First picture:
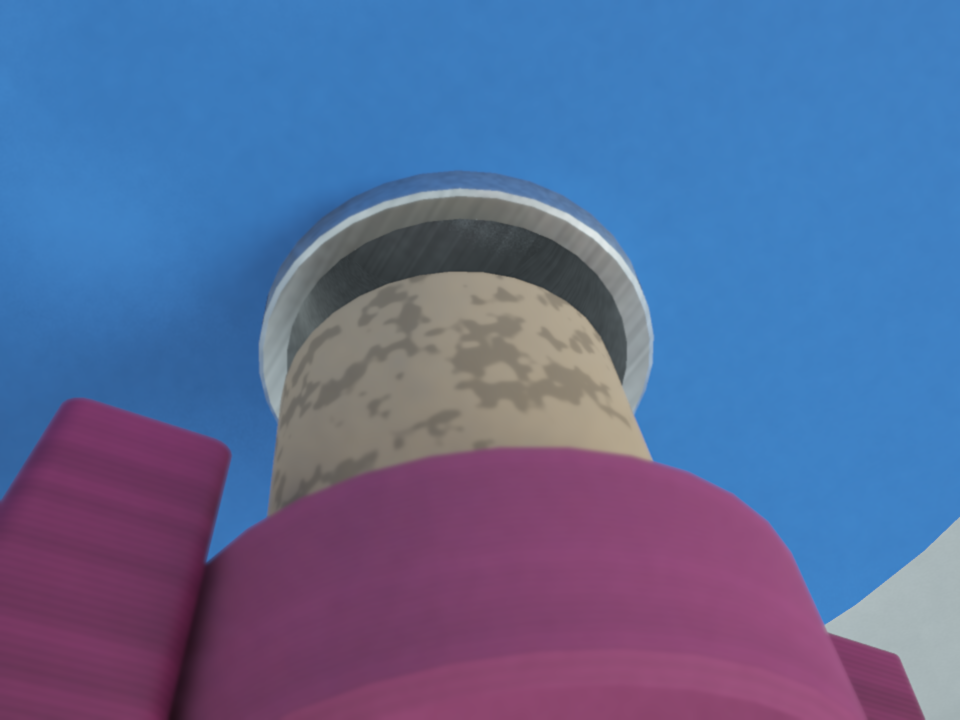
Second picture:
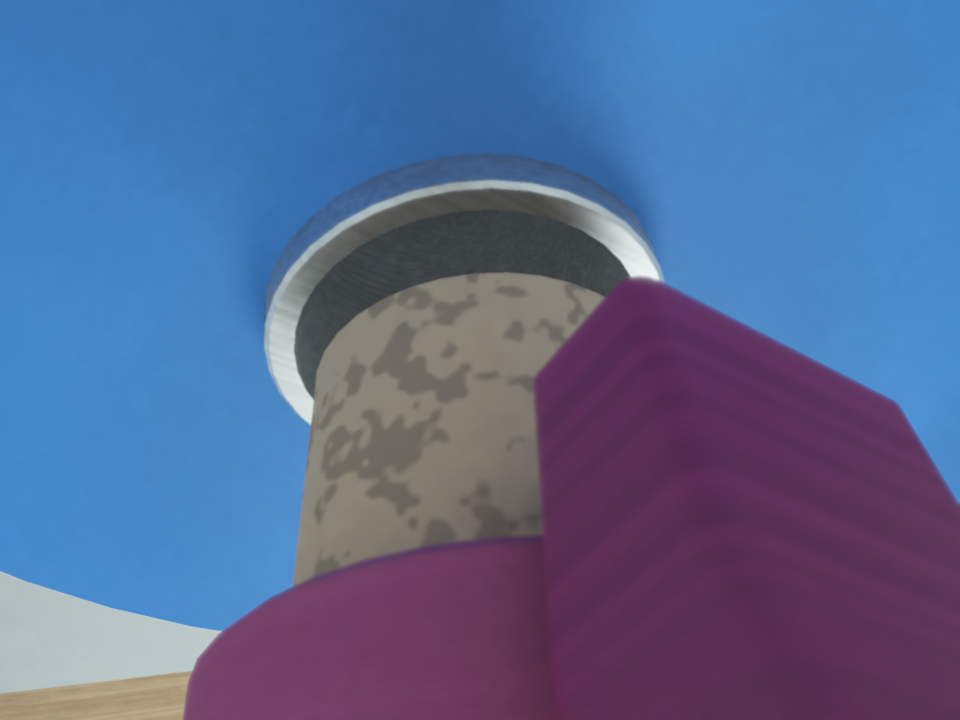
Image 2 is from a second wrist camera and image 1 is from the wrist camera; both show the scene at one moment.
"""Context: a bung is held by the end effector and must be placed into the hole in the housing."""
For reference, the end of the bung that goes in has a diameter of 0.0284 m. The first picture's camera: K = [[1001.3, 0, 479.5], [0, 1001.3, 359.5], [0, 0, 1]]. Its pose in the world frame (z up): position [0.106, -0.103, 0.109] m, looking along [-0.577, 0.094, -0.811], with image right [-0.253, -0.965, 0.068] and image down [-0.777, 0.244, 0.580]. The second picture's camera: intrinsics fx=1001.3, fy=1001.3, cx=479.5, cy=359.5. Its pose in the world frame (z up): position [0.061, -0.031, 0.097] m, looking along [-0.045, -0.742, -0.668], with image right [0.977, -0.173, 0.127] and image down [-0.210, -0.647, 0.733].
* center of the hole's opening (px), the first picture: [458, 370]
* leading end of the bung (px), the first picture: [450, 410]
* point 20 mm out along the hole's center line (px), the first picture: [473, 539]
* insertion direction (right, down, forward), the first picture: [-0.07, -0.58, 0.81]
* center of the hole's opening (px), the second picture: [470, 346]
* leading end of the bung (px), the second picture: [486, 392]
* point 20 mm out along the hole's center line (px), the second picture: [504, 551]
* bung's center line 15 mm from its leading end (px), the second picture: [499, 561]
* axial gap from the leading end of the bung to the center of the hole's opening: 6.0 mm
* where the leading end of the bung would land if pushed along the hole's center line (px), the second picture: [477, 338]
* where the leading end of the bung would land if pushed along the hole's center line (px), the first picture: [447, 366]
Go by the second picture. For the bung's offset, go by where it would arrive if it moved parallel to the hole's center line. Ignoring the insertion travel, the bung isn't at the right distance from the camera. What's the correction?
Move it farther from the camera.
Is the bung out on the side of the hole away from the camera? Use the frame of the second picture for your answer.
No
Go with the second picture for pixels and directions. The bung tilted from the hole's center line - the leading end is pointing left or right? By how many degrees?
right, 4°
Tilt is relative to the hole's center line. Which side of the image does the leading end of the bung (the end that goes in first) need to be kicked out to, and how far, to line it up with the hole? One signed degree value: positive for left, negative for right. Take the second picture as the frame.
4°
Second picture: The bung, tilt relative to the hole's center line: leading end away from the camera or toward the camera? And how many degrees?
toward, 2°
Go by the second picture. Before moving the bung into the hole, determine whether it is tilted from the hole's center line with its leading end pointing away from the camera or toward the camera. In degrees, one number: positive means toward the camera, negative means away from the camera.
2
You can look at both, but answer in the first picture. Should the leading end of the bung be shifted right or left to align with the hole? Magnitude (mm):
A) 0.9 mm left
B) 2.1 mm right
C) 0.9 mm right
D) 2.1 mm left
C
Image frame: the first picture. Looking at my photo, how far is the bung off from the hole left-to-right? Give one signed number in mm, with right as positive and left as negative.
-0.9 mm
